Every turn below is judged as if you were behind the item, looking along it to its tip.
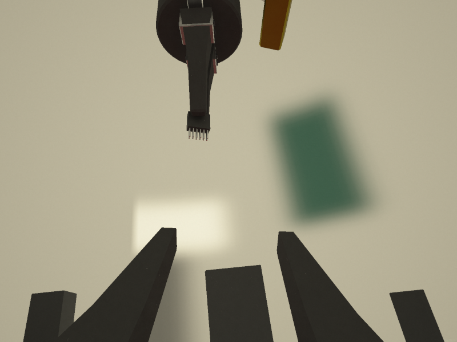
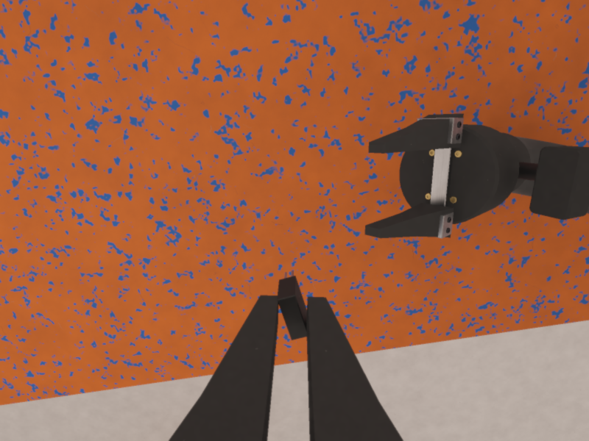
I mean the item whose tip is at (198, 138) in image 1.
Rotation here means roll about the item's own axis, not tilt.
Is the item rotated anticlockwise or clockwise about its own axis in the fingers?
Anticlockwise
